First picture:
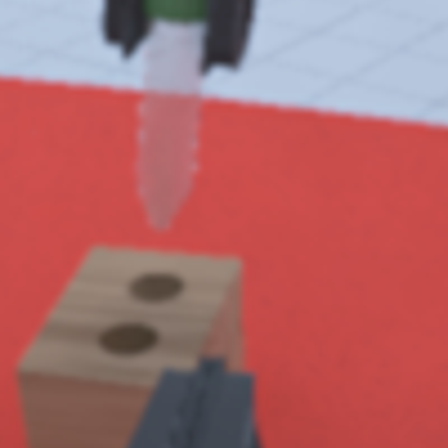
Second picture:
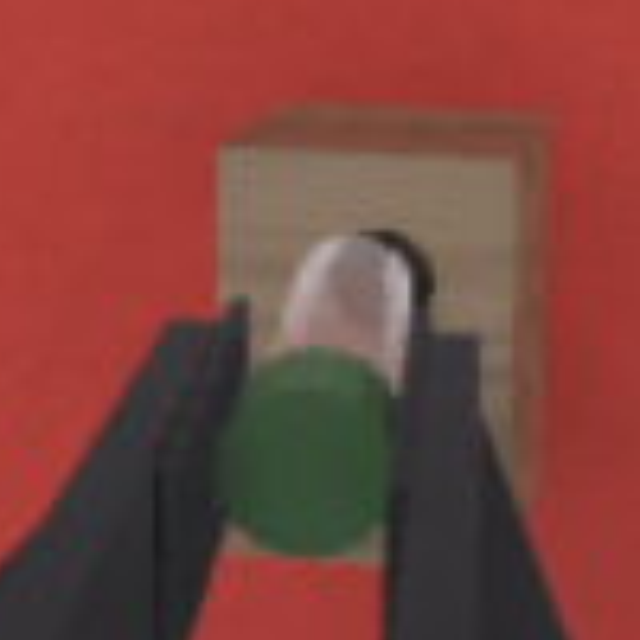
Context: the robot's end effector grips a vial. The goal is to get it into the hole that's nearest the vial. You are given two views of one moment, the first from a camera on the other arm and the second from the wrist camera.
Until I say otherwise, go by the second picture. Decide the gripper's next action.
Swing the vial's tail end 8 degrees left, pivoting on its leading end. Shift the vial 5.8 mm down in the image. Then push it straight in.
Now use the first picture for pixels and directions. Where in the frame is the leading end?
(160, 227)
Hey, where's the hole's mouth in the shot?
(156, 287)
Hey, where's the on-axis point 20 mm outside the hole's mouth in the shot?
(150, 210)
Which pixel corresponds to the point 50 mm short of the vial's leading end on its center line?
(178, 27)
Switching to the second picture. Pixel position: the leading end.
(361, 261)
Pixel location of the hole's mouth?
(381, 281)
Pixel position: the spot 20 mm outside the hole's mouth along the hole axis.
(346, 326)
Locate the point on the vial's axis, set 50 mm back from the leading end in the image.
(322, 413)
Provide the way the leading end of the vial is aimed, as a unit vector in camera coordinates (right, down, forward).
[0.00, -0.25, 0.97]
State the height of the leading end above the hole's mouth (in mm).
12.8 mm
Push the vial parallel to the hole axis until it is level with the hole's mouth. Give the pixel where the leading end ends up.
(382, 235)
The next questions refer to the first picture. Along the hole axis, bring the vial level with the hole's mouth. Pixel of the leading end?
(163, 274)
